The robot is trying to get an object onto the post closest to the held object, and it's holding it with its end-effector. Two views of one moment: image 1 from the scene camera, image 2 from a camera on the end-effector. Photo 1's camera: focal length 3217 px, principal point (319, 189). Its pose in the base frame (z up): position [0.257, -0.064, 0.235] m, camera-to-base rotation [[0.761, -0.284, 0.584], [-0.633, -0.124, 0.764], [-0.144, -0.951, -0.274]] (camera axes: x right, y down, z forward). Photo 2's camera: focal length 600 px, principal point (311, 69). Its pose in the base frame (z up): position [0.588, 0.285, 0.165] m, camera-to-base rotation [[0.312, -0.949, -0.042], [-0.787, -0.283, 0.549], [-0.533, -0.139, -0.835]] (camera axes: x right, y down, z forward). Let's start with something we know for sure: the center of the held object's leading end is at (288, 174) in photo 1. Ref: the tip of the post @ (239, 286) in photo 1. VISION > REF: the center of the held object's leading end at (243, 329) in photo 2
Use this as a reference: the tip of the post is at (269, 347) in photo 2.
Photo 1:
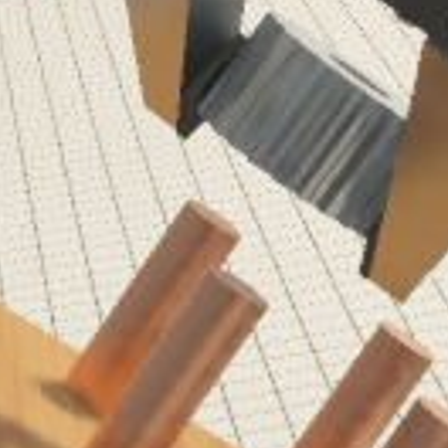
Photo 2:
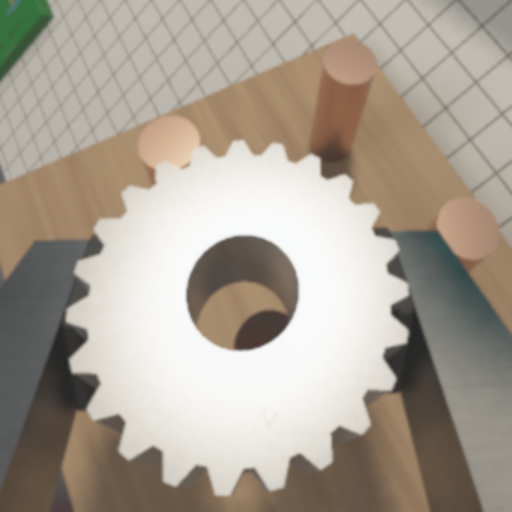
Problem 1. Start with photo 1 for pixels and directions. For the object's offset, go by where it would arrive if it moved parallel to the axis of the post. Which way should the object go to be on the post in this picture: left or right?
right
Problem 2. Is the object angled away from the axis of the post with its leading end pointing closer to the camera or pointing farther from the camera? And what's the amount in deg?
2 degrees closer
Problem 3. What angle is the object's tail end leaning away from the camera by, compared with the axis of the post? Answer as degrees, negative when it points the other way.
2
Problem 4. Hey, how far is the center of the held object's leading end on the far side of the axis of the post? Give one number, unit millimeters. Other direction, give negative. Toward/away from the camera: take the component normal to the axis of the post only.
0.4
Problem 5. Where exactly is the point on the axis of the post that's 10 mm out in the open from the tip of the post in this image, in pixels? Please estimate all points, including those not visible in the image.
(275, 235)
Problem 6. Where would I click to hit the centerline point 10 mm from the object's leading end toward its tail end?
(325, 123)
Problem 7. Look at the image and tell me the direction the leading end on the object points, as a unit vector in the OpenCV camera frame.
[-0.59, 0.80, 0.11]
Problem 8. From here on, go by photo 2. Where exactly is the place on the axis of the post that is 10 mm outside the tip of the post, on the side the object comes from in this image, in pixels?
(270, 336)
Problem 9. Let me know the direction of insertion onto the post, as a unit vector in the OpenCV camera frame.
[-0.08, 0.55, 0.83]
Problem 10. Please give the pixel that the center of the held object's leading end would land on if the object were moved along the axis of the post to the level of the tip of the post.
(245, 351)
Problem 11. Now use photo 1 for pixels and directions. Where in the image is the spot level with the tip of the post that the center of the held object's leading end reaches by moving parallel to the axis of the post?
(220, 272)
